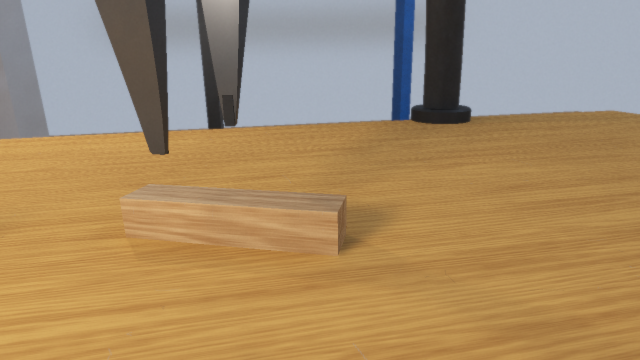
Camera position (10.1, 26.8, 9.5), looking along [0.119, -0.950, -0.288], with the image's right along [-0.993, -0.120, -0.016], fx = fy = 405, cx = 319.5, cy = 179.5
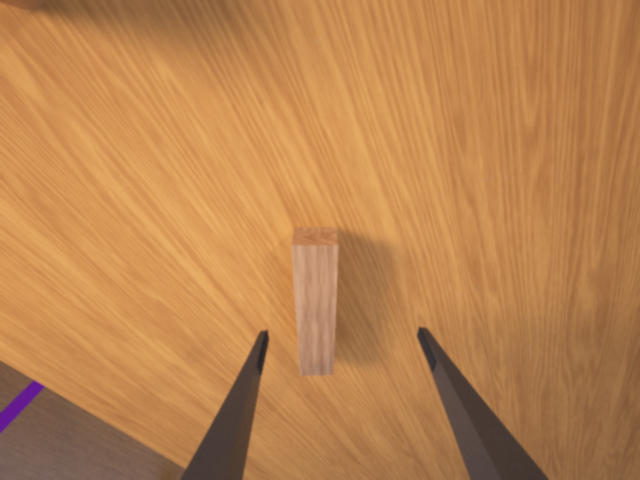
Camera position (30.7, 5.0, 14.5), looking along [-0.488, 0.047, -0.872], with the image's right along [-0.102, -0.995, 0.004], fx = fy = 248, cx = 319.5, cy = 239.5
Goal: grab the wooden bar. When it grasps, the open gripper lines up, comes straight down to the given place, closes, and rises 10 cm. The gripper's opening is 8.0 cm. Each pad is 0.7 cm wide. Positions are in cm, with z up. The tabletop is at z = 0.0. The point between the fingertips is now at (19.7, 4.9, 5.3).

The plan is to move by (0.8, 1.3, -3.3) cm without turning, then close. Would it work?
Yes
